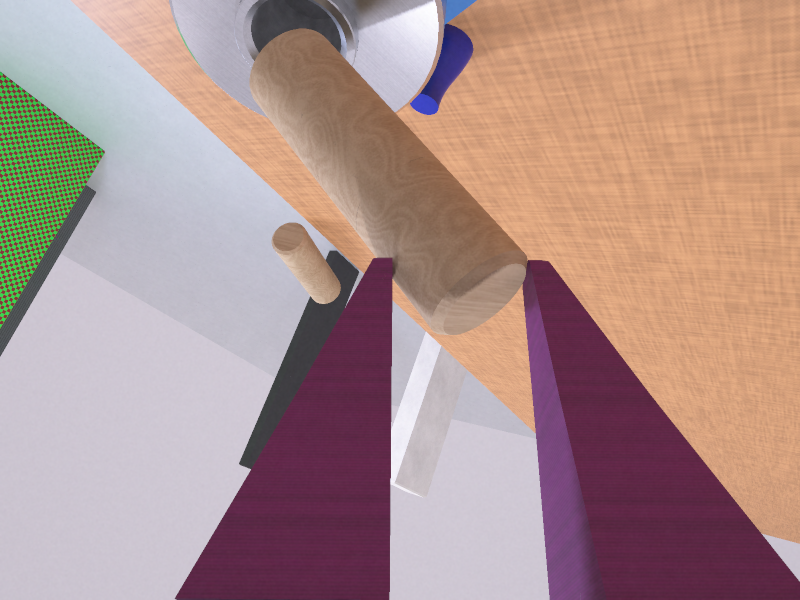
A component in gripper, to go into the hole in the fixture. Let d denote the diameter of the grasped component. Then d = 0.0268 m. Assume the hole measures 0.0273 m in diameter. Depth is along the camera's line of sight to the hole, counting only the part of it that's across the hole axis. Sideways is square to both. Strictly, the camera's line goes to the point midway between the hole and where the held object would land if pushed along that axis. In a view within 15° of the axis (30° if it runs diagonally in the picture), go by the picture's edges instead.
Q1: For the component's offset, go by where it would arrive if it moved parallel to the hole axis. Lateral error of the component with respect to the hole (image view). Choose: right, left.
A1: Right
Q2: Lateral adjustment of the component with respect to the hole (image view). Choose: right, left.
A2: Left
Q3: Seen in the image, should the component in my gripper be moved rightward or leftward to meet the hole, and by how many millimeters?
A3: Leftward, 0.8 mm
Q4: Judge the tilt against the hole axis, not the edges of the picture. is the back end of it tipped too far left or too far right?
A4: right
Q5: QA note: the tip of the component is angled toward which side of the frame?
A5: Left
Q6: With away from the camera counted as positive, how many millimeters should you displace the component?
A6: 1.7 mm
